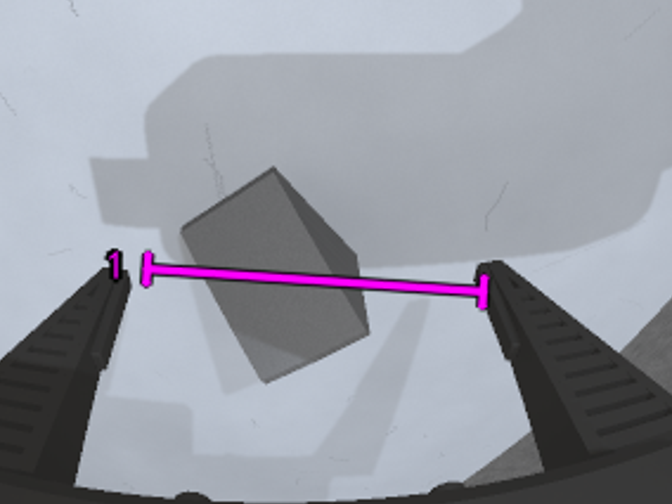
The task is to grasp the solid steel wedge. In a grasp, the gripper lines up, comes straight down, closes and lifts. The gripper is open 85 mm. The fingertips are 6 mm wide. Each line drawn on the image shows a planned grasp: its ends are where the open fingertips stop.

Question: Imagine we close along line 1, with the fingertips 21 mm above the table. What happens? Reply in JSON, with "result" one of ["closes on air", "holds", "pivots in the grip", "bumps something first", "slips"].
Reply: {"result": "slips"}
